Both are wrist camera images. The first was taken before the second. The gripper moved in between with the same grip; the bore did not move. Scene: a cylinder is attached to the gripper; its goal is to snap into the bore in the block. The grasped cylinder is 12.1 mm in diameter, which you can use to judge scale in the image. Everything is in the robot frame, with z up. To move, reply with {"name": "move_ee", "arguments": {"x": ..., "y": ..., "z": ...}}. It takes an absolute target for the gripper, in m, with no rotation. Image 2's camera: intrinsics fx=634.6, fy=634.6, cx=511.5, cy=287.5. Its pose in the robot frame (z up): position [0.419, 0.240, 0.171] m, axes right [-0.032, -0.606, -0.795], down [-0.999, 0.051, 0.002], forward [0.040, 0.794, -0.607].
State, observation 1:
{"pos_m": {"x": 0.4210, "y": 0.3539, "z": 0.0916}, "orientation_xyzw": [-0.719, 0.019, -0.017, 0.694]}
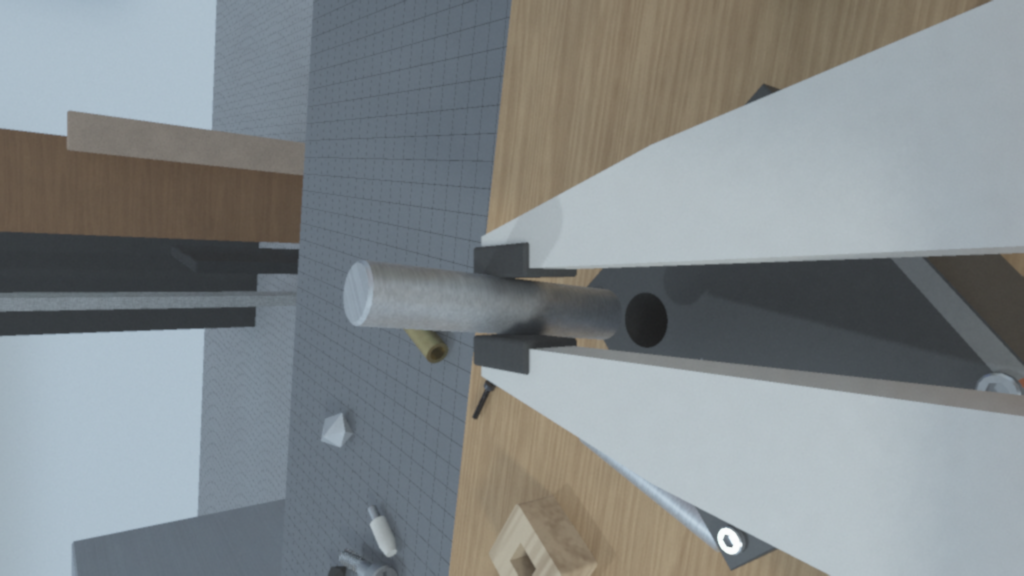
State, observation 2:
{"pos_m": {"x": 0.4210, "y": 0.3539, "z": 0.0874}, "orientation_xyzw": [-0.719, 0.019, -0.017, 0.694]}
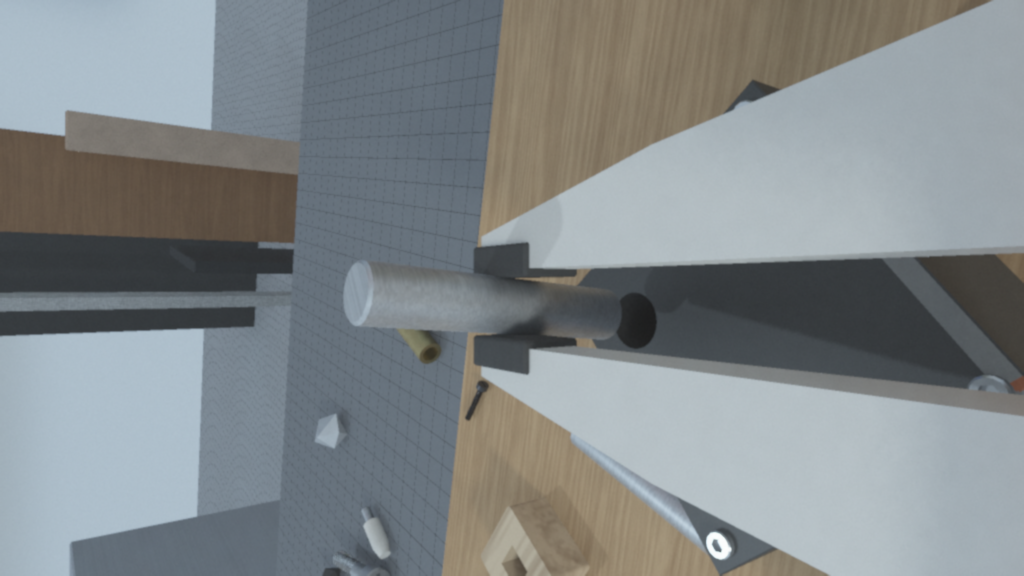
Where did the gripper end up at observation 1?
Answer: {"x": 0.4210, "y": 0.3539, "z": 0.0916}

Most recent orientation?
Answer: [-0.719, 0.019, -0.017, 0.694]

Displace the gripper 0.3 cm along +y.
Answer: {"name": "move_ee", "arguments": {"x": 0.4210, "y": 0.3569, "z": 0.0874}}
